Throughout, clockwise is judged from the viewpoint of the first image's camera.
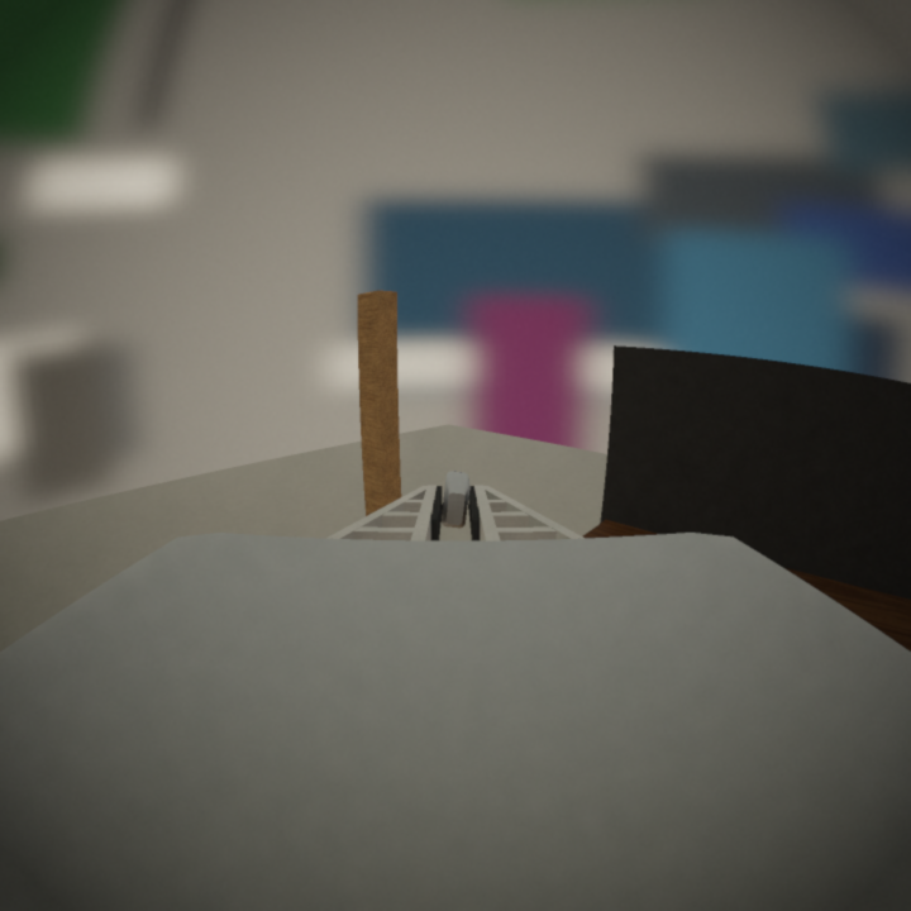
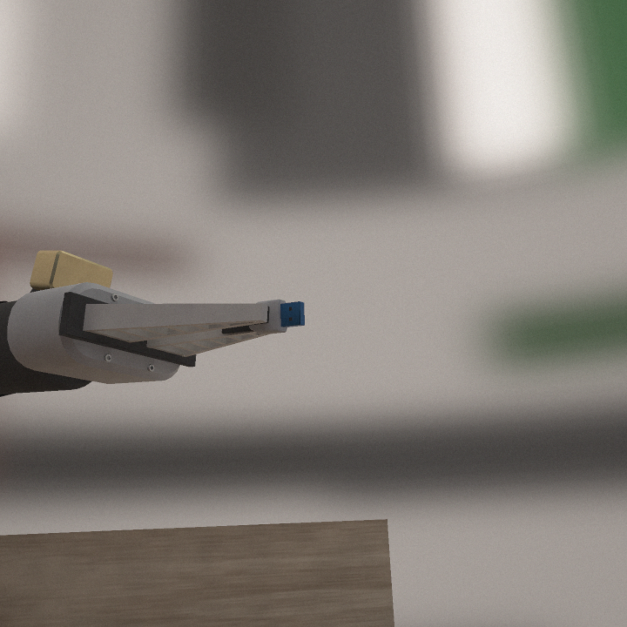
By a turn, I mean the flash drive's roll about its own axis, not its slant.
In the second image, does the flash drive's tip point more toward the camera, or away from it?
toward
